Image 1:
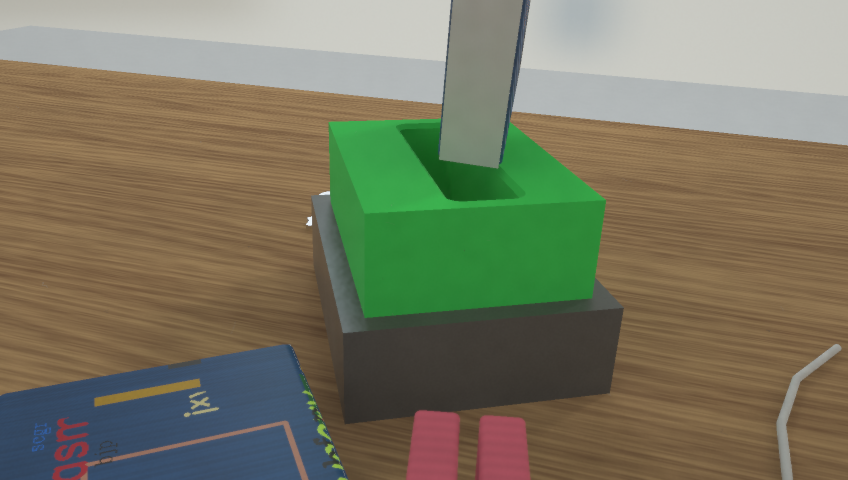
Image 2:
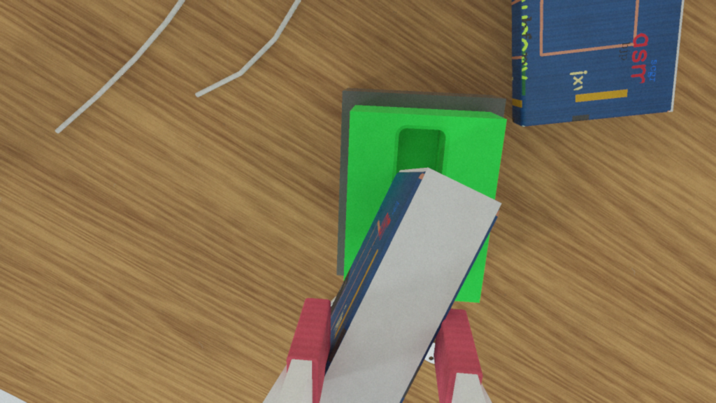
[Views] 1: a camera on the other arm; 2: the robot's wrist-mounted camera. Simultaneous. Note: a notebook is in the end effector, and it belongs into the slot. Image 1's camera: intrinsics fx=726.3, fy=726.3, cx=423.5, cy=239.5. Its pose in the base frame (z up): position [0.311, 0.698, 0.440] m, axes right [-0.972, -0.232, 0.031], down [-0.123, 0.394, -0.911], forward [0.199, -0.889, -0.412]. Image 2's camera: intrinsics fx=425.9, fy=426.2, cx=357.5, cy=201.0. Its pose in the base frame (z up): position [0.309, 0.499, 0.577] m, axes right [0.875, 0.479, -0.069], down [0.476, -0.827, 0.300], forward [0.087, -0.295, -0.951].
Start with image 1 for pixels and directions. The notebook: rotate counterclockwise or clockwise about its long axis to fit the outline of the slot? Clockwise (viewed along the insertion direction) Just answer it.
counterclockwise
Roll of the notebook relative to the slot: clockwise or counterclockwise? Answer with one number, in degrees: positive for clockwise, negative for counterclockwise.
23
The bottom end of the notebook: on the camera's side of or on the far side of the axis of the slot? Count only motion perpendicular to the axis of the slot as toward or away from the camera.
far side
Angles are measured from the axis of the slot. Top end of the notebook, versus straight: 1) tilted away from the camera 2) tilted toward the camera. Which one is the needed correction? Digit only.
1
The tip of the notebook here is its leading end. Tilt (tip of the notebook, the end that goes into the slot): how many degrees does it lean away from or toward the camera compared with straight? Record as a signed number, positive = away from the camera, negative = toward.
14°
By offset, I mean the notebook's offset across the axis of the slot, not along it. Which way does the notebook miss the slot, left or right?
right
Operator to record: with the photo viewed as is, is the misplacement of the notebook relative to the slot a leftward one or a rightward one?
Rightward
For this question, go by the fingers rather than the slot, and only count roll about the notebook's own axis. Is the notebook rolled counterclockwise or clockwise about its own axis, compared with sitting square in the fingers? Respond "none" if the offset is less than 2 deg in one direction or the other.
clockwise
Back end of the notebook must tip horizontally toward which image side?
Left
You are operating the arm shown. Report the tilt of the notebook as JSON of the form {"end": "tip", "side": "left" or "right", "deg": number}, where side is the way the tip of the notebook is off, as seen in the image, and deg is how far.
{"end": "tip", "side": "left", "deg": 3}
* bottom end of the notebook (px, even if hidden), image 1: (483, 107)
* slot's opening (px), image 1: (452, 155)
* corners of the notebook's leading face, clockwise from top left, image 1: (471, 59), (518, 66), (498, 167), (438, 158)
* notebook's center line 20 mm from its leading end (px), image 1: (489, 59)
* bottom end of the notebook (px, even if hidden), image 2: (381, 253)
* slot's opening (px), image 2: (415, 211)
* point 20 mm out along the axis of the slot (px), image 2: (418, 224)
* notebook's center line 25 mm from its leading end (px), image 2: (382, 263)
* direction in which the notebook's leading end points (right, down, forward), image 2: [0.03, -0.07, 1.00]
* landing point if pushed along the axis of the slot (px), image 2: (381, 243)
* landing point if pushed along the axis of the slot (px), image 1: (481, 138)
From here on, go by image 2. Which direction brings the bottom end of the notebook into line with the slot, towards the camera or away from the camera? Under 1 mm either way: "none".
towards
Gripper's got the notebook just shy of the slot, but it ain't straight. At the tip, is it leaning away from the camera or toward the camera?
Away
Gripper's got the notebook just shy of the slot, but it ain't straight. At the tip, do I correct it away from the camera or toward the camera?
Toward
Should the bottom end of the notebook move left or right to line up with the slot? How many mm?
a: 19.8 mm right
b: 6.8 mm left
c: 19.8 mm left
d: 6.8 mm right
a
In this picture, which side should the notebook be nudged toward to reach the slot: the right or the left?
It should be nudged toward the right.
